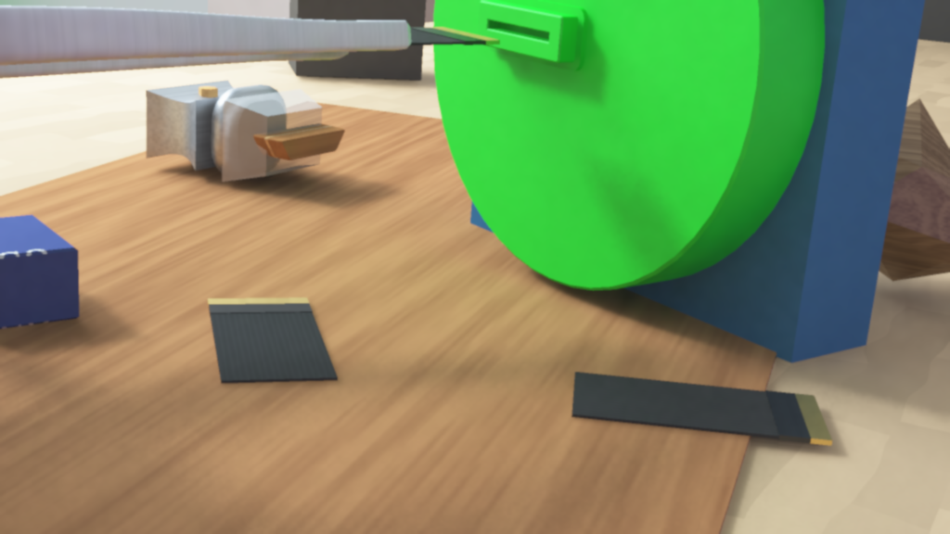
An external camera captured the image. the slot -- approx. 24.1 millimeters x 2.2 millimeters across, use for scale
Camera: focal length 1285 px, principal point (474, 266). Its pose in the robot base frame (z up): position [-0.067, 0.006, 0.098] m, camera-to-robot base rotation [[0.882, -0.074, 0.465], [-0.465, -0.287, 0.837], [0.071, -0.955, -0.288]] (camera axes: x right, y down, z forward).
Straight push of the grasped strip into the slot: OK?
No. Move the grasped strip 1.0 mm toward the top of the picture. Then slide it straight in.
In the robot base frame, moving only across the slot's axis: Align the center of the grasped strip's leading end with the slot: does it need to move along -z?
No
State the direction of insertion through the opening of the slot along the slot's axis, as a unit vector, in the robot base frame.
[0.99, 0.15, 0.00]
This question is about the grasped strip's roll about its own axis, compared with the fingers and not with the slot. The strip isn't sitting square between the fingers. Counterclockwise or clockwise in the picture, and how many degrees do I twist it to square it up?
Counterclockwise, 13°
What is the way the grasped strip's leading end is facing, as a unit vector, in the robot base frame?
[0.99, 0.15, 0.00]
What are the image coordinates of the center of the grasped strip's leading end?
(470, 35)
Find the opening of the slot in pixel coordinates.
(517, 30)
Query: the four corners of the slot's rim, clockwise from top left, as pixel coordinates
(487, 19), (548, 32), (548, 42), (487, 28)
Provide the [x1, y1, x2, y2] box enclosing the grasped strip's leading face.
[442, 26, 500, 44]
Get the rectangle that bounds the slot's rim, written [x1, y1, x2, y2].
[487, 19, 548, 42]
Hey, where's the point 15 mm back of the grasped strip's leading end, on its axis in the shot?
(418, 36)
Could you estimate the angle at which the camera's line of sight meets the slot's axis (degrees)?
52°
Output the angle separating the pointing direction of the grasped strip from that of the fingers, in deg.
0°
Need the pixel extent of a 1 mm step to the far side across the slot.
2.5
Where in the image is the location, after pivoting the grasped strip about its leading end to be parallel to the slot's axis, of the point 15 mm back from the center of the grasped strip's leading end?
(418, 36)
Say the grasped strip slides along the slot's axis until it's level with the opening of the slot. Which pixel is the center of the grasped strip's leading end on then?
(516, 34)
